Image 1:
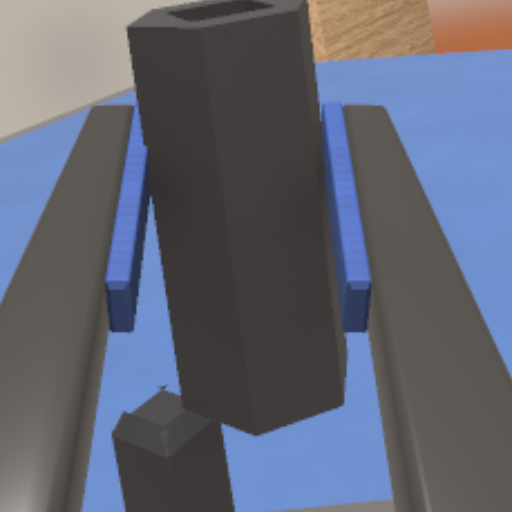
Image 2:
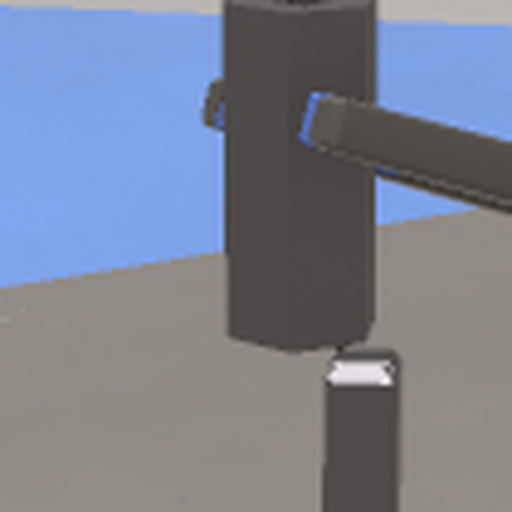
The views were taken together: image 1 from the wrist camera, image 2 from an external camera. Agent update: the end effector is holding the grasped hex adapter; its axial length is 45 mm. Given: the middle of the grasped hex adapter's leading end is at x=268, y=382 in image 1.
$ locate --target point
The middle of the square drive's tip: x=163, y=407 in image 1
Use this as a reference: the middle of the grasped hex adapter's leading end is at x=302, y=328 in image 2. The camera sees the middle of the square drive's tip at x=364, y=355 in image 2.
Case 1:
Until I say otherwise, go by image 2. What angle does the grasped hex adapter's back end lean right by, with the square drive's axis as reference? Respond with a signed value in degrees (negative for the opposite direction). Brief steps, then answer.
Leading end at x=302, y=328
30 mm back along its center line: x=300, y=109
If it were straight, that would be at x=303, y=109
The difference has a component of 2.9 px left
At about 7.74 px/mm, that's 2.9 / 7.74 = 0.4 mm
Its back end leans asin(0.4 / 30) = 1° that way, so its leading end points right
So: -1

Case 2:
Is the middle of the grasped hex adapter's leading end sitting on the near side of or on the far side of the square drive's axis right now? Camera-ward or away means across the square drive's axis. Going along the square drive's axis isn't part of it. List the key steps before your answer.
Image 2: leading end at x=302, y=328, square drive at x=364, y=355
Image 1: leading end at x=268, y=382, square drive at x=163, y=407
Let g be the gap along the axis, d the offset away from image 2's camera, and s the offset to the right in image 2
s ≈ -8.1 mm
In image 2 it looks 3.6 mm out along the axis: 0.94 g + 0.34 d = 3.6
In image 1 it looks 12.7 mm across the axis (right is positive): 0.75 d - 0.66 s = 12.7
Solving: g = 0.3 mm, d = 9.8 mm
So: Far side

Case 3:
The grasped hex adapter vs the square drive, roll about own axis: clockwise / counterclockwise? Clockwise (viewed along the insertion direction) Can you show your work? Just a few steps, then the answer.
Across its leading end, its midline runs from x=244, y=313 to x=362, y=343
Matched to the square drive, that would run from x=228, y=325 to x=377, y=331
So it's rolled about 31° clockwise
So: Clockwise

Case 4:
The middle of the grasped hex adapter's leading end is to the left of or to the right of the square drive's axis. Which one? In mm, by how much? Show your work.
Leading end at x=302, y=328, square drive at x=364, y=355
Gap along the axis ≈ 0.3 mm
Pushed straight on, it lands at x=302, y=330
Its miss has a component of 61.7 px left
Scale that way ≈ 7.61 px/mm
Offset = 61.7 / 7.61 = 8.1 mm
So: 8.1 mm left
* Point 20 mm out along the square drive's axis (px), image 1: x=136, y=247
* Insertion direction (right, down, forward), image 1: [0.14, 0.97, 0.18]
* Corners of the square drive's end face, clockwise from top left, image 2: x=338, y=344, x=396, y=347, x=390, y=367, x=330, y=364
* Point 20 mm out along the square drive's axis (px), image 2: x=366, y=208
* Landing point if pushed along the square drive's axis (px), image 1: x=268, y=384
